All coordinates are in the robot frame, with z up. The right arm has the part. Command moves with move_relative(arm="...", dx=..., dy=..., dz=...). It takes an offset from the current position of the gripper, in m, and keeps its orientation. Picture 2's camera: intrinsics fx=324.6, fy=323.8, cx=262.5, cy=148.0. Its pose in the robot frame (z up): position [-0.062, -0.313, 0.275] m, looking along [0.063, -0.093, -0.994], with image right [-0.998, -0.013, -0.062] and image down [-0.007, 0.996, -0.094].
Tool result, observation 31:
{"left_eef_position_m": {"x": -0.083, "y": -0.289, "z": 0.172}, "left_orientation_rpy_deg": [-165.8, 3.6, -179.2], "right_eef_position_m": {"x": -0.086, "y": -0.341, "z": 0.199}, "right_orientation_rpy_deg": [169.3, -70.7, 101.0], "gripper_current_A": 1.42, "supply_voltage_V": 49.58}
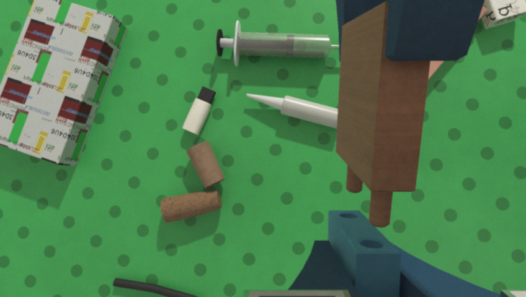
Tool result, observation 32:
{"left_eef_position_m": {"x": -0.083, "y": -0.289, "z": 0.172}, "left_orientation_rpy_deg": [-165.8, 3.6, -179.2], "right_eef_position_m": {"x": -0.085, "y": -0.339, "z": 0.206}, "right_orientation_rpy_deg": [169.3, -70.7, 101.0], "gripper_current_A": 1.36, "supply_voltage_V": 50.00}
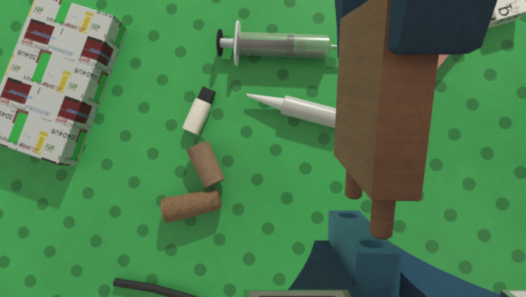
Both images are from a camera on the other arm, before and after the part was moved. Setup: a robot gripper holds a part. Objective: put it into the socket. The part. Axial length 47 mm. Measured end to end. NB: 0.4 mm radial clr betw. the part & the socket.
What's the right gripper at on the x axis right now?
-0.085
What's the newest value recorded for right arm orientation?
[169.3, -70.7, 101.0]
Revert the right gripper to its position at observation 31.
move_relative(arm="right", dx=-0.001, dy=-0.002, dz=-0.007)
